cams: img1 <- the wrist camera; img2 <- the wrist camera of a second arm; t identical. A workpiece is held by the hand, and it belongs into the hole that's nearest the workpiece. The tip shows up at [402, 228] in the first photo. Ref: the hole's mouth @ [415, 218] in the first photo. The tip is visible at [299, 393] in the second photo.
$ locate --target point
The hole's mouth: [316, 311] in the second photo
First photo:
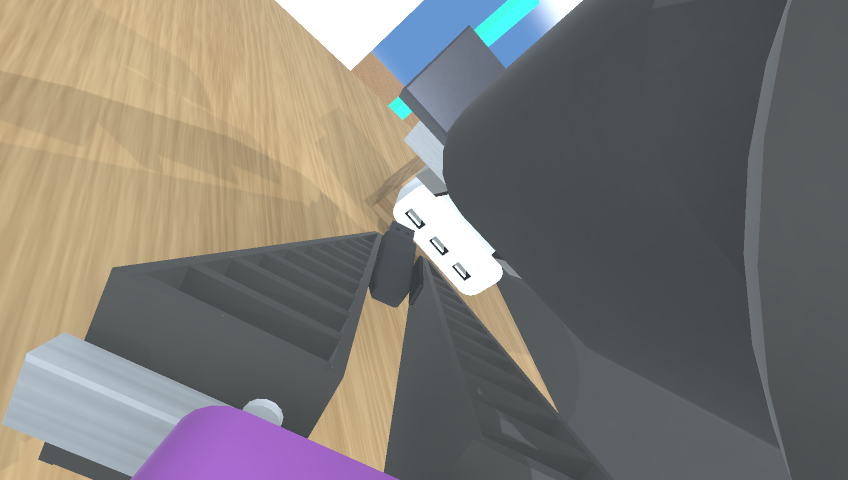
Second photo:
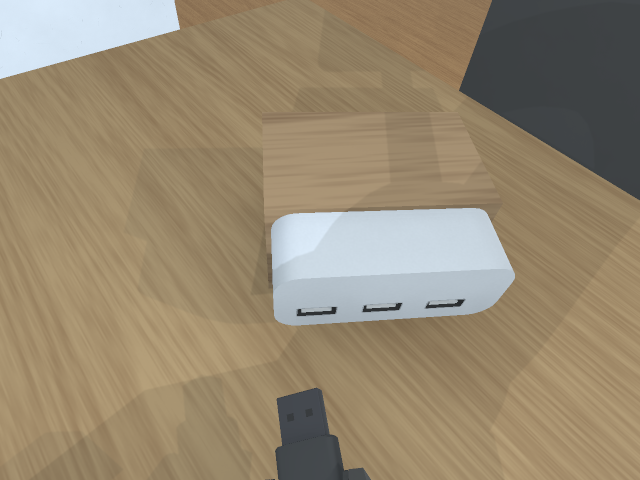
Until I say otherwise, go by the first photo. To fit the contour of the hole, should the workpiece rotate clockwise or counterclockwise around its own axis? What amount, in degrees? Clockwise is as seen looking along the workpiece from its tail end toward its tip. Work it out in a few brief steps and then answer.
Across its tip, its midline runs from [391, 223] to [413, 233]
Matched to the hole, that would run from [393, 220] to [410, 236]
So it's rolled about 22° counterclockwise
Answer: 22 deg clockwise

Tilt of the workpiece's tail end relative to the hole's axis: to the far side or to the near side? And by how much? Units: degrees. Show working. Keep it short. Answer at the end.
If it were straight, the workpiece would be seen about 26° from end-on
It's seen about 34° from end-on
Its tail end leans 34 - 26 = 8° to the far side, so its tip points to the near side
Answer: 8 deg to the far side

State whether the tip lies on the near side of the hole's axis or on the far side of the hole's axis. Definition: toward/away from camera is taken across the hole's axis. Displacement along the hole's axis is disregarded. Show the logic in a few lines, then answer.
The first photo: tip at [402, 228], hole at [415, 218]
The second photo: tip at [299, 393], hole at [316, 311]
Let g be the gap along the axis, d the offset away from the first photo's camera, and s the offset to the right in the first photo
s ≈ -5.5 mm
In the first photo it looks 5.9 mm out along the axis: 0.42 g + 0.91 d + 0.03 s = 5.9
In the second photo it looks 21.6 mm out along the axis: 0.89 g + 0.39 d - 0.24 s = 21.6
Solving: g = 24.9 mm, d = -4.8 mm
Answer: near side

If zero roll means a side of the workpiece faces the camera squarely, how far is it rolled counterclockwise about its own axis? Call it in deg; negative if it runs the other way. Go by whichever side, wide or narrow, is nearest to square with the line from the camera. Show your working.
Across its tip, its midline runs from [391, 223] to [413, 233]
Square to the camera, that would run from [390, 225] to [414, 231]
So it's rolled about 16° clockwise
Answer: -16
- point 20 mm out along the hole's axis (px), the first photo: [411, 235]
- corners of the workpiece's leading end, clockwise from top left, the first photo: [393, 219], [415, 230], [410, 237], [389, 226]
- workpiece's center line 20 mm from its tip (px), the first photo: [396, 252]
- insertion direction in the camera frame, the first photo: [0.07, -0.46, 0.89]
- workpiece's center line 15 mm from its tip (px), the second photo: [308, 454]
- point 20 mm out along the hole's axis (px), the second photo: [323, 374]
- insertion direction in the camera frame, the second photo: [-0.10, -0.78, 0.61]
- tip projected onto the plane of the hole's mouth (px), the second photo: [293, 312]
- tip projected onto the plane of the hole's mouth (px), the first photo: [407, 208]
